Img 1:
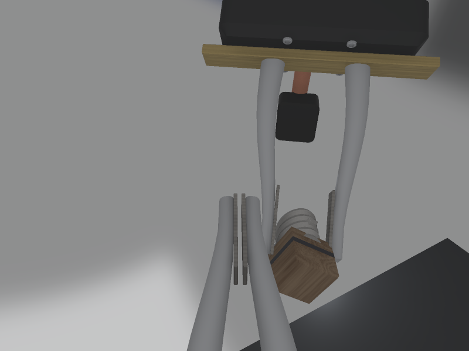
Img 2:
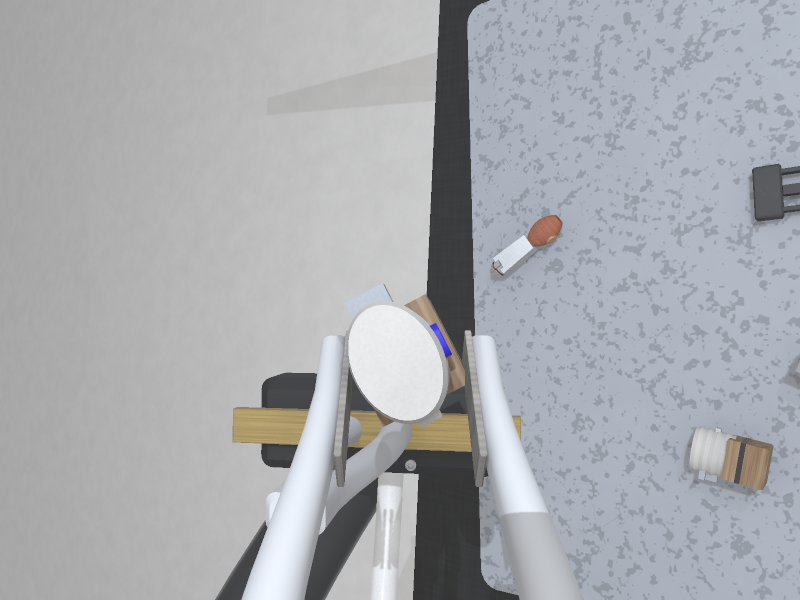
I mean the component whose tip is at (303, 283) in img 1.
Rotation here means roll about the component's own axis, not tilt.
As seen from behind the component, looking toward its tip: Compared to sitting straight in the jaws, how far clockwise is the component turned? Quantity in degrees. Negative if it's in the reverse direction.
-27.2

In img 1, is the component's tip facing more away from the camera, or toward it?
Toward
